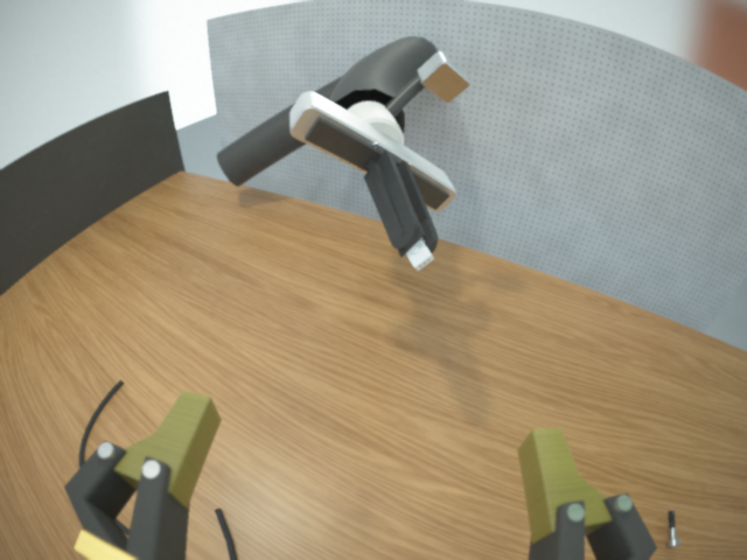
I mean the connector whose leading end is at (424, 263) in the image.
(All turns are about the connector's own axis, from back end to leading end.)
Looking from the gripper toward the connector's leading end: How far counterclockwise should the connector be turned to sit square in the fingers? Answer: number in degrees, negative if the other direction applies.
-17
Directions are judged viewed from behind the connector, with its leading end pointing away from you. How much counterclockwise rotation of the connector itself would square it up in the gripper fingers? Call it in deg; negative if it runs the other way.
-17
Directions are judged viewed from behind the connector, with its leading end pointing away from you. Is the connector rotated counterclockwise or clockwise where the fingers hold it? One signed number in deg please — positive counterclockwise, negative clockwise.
+17
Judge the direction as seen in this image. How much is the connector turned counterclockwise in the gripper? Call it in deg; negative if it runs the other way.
-17
